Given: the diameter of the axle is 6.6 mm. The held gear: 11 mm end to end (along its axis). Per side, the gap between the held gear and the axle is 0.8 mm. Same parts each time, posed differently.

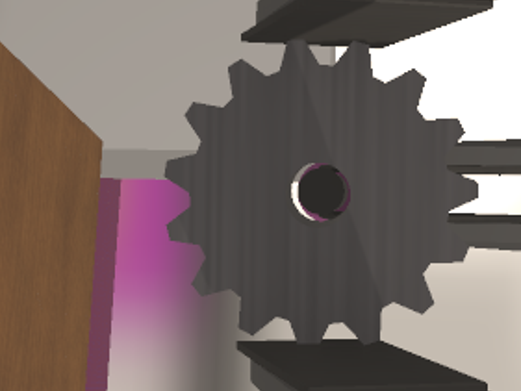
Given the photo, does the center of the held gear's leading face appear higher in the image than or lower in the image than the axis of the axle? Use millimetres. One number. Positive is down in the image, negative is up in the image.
0.0
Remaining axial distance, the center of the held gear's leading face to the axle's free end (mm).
Unclear when looking along the axis: roughly 0 to 9 mm. A side view would settle it.

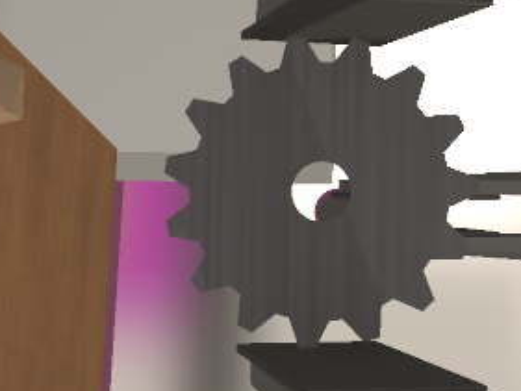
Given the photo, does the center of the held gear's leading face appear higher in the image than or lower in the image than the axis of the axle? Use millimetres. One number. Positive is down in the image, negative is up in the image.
-4.4
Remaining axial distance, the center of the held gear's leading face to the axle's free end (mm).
Unclear when looking along the axis: roughly 47 to 68 mm. A side view would settle it.

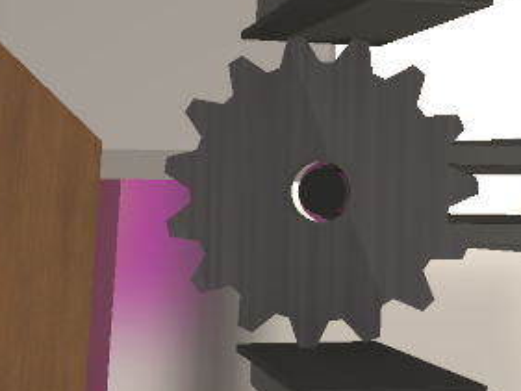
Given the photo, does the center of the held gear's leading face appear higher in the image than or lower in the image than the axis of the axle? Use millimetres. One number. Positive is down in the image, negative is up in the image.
0.0
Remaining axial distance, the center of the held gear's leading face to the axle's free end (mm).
Unclear when looking along the axis: roughly 0 to 7 mm. A side view would settle it.

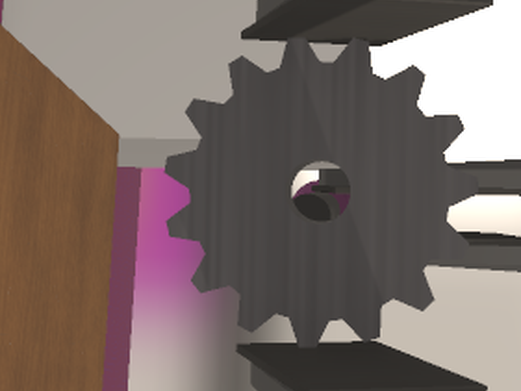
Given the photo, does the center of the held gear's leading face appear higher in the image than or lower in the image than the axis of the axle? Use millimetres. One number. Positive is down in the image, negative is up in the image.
-3.7
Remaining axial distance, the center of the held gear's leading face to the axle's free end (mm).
Unclear when looking along the axis: roughly 0 to 11 mm. A side view would settle it.

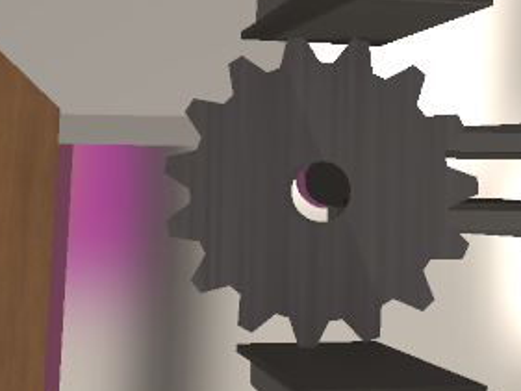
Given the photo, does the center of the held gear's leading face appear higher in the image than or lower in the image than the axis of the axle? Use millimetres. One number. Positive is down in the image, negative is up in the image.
1.4
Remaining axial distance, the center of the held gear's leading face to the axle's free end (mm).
Unclear when looking along the axis: roughly 0 to 6 mm. A side view would settle it.

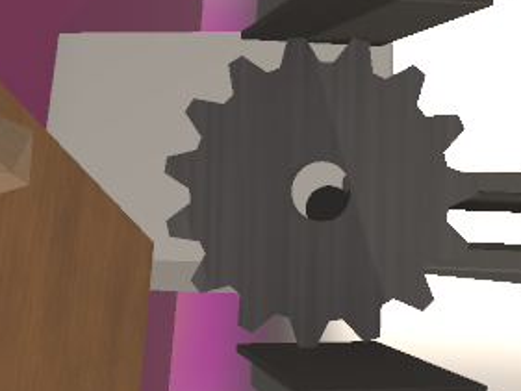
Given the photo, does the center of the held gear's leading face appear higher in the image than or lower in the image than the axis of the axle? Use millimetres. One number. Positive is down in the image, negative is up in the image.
-1.9
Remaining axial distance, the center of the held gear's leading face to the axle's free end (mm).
Unclear when looking along the axis: roughly 0 to 9 mm. A side view would settle it.

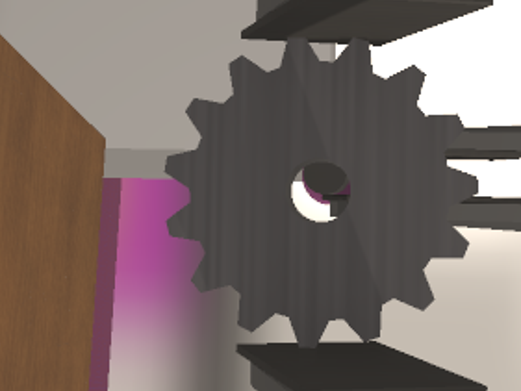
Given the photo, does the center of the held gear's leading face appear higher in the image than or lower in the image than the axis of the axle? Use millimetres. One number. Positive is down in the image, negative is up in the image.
2.9
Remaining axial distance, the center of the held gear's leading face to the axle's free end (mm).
Unclear when looking along the axis: roughly 4 to 21 mm. A side view would settle it.

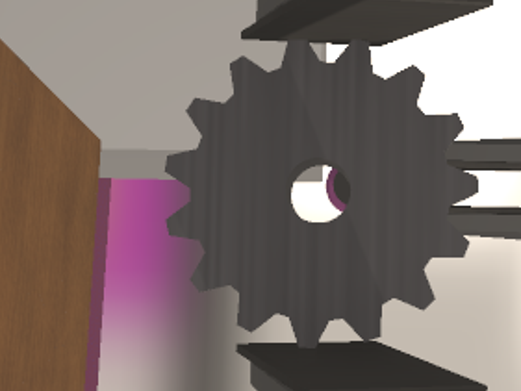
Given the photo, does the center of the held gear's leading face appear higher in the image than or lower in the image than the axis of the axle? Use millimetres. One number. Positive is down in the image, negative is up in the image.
1.6
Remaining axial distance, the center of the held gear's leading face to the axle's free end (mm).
Unclear when looking along the axis: roughly 7 to 25 mm. A side view would settle it.
